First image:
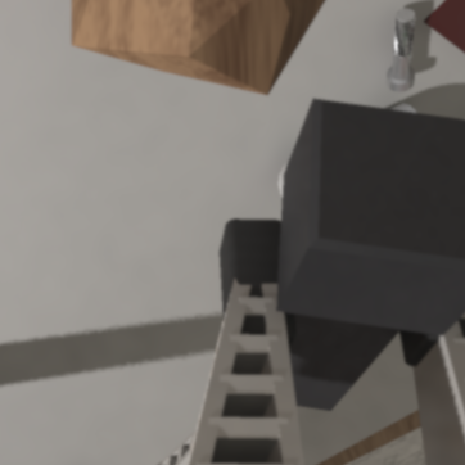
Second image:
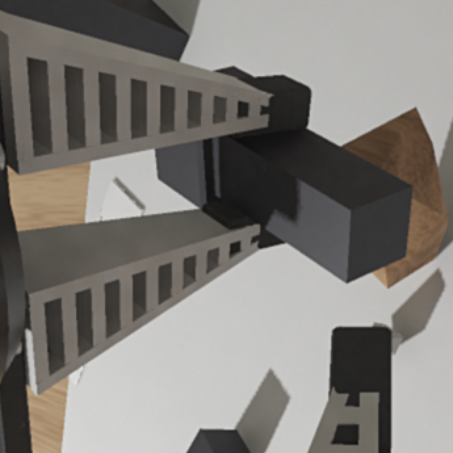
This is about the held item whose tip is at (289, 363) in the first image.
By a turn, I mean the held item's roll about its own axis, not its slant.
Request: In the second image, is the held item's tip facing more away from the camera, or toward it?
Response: Toward
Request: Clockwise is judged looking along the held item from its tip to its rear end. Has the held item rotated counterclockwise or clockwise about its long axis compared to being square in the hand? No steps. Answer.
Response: Counterclockwise
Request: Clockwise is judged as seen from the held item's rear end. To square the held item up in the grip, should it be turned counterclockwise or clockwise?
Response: Counterclockwise
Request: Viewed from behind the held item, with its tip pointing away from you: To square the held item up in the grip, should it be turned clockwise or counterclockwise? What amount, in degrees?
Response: Counterclockwise, 8 degrees
